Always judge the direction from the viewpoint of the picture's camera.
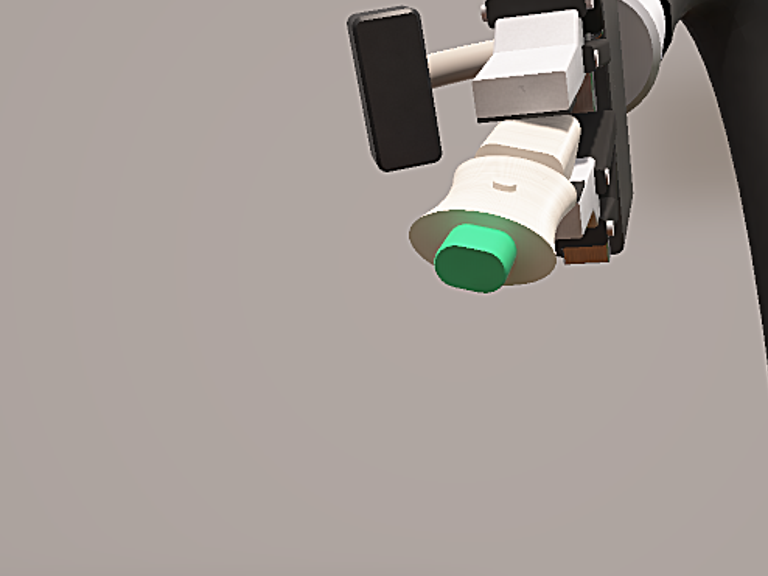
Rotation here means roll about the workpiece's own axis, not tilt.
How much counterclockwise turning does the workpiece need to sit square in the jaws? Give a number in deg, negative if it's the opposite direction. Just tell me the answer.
16
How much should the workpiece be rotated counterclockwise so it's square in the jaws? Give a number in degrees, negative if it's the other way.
16
